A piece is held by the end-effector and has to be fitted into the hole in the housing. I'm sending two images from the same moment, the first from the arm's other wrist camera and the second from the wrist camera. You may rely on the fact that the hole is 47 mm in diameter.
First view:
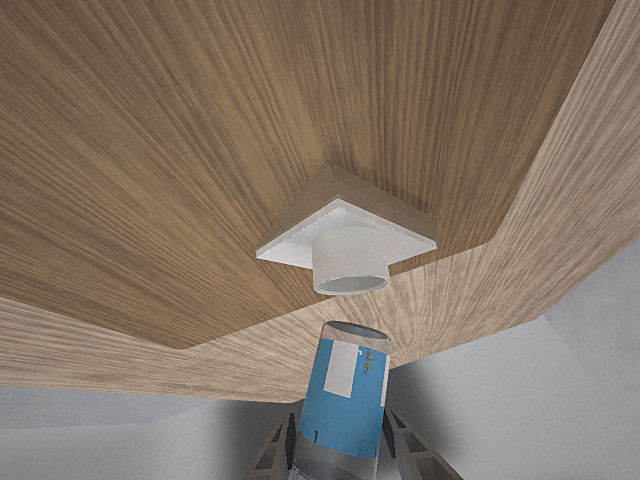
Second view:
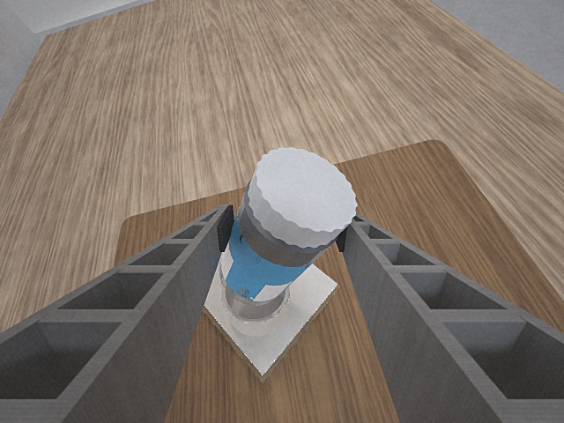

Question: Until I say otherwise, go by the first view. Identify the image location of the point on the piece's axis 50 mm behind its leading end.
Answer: (341,418)
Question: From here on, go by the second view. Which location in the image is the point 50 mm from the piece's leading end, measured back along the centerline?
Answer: (277,233)
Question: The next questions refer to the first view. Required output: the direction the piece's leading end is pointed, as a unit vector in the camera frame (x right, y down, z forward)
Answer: [0.24, -0.87, 0.43]
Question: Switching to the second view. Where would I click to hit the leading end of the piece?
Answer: (253,271)
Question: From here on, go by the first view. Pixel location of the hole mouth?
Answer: (351,286)
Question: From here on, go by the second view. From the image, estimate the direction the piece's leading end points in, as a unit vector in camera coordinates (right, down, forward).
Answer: [-0.34, 0.58, 0.75]
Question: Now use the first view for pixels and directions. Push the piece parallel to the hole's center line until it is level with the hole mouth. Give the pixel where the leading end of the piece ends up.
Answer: (351,286)
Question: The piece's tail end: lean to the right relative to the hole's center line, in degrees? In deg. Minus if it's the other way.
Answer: -17
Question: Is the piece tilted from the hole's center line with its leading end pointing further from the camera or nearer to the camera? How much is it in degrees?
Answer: Further, 5 degrees
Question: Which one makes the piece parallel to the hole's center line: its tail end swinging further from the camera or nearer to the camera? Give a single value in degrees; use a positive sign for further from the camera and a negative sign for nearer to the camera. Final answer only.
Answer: 5
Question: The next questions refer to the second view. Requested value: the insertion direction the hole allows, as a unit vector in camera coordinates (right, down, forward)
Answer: [-0.04, 0.65, 0.75]
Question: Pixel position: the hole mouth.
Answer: (255,286)
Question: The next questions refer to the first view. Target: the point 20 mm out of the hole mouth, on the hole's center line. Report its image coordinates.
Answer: (354,315)
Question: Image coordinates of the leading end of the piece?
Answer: (356,330)
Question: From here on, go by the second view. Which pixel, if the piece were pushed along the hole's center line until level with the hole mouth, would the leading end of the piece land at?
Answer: (255,289)
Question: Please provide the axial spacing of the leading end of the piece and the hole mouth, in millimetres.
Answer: 29.7 mm
